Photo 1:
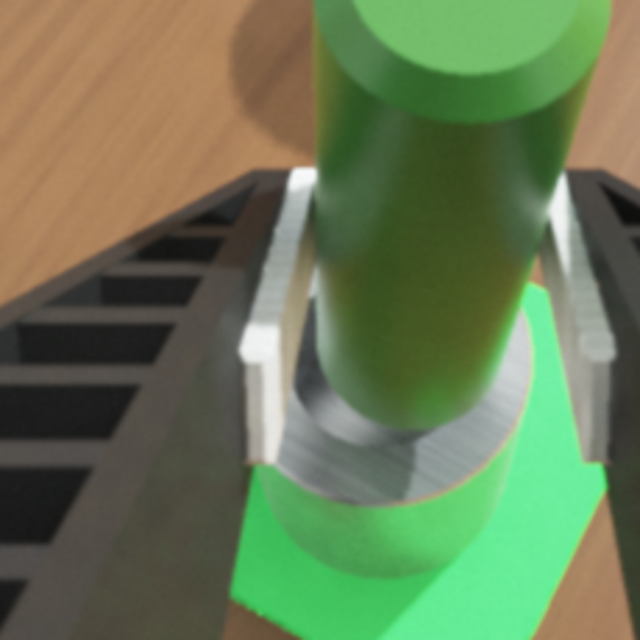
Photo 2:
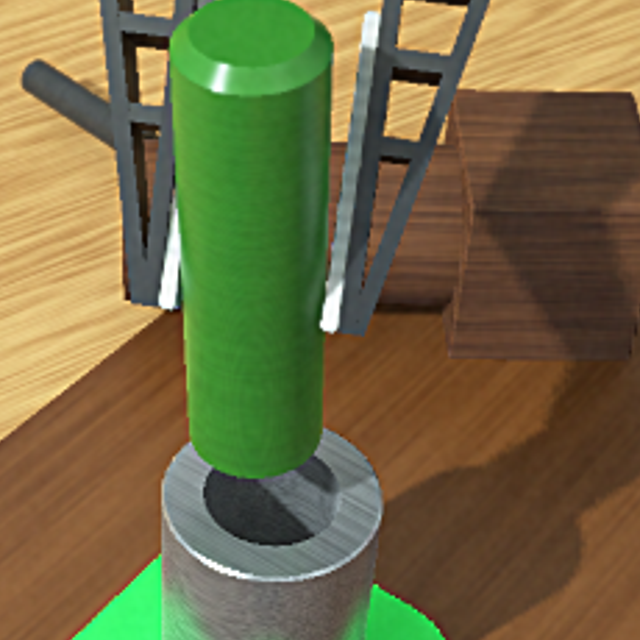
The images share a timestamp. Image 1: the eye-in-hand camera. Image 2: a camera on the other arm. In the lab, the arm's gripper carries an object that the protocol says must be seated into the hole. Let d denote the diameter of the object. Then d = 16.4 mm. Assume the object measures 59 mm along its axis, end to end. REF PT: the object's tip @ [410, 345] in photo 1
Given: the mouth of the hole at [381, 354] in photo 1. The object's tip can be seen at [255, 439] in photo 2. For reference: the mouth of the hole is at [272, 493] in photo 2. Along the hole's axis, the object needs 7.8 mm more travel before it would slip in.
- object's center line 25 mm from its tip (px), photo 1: [427, 230]
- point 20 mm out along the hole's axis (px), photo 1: [379, 277]
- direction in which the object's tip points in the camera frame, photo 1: [-0.06, 0.47, 0.88]
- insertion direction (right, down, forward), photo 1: [-0.02, 0.45, 0.89]
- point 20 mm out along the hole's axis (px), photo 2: [279, 380]
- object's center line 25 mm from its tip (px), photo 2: [254, 289]
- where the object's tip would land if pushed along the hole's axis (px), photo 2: [253, 481]
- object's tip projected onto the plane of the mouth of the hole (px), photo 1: [409, 371]
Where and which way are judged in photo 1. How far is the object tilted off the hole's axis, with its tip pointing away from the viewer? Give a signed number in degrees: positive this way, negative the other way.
-1
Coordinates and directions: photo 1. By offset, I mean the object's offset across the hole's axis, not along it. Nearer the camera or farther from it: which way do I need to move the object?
Farther from it.
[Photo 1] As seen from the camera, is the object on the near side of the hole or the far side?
near
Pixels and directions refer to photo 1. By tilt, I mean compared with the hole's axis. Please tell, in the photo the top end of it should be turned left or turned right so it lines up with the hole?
left
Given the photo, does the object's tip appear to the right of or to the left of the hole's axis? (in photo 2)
left
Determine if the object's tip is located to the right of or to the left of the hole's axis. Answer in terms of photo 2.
left
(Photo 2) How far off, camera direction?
1.9 mm too far from the camera.
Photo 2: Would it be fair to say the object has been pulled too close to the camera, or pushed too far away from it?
pushed
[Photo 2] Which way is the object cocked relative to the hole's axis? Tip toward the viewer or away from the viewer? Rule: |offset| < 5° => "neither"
neither
